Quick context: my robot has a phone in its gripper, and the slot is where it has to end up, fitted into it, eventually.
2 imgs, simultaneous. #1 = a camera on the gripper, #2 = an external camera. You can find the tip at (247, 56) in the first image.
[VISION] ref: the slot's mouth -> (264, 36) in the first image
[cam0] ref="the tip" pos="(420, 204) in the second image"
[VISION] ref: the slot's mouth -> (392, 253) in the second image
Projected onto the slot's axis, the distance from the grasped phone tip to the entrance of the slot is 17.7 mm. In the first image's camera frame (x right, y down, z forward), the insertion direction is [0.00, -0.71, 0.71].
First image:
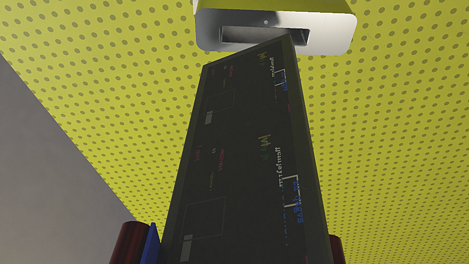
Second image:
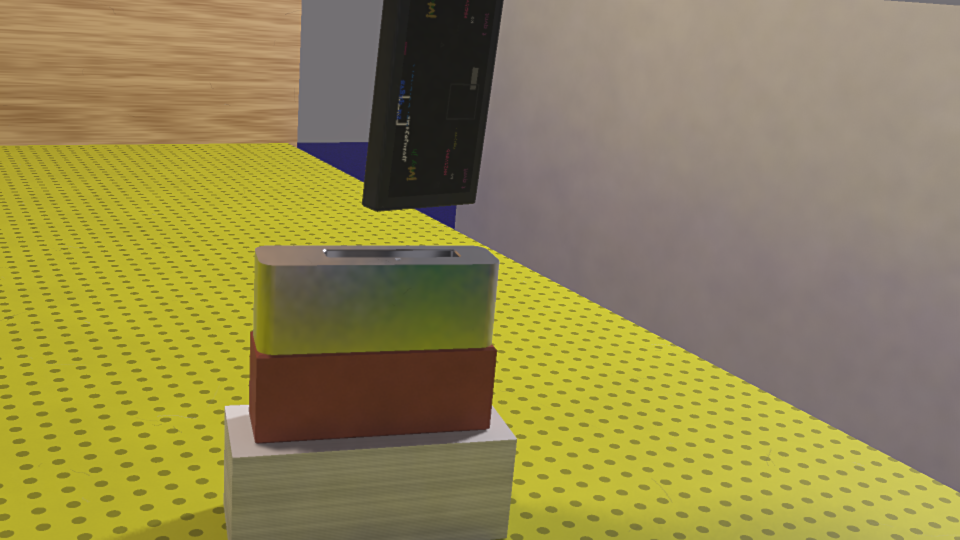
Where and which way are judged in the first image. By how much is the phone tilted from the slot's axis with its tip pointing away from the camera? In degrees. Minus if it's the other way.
2
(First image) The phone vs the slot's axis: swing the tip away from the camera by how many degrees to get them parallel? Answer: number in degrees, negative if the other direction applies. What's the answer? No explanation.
-2
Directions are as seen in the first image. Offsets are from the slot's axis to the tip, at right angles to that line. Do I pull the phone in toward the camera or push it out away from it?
Pull it in toward the camera, 0.9 mm.
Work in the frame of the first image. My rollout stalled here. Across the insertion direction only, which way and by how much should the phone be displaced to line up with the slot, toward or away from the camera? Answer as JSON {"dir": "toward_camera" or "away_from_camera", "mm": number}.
{"dir": "toward_camera", "mm": 0.9}
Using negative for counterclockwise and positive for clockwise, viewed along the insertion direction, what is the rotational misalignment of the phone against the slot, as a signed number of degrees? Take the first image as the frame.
-26°
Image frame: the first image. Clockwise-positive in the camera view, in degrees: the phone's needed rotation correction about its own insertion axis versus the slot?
26°
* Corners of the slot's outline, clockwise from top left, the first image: (220, 26), (310, 29), (306, 45), (219, 42)
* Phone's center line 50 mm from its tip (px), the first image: (244, 120)
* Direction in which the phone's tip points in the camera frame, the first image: [0.05, -0.69, 0.72]
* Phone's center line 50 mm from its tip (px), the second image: (437, 67)
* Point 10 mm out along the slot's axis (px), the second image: (394, 226)
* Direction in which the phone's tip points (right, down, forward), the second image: [-0.14, 0.95, 0.29]
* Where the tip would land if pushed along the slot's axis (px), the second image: (417, 251)
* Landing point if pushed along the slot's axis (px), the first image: (246, 39)
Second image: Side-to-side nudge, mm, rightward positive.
-8.9 mm
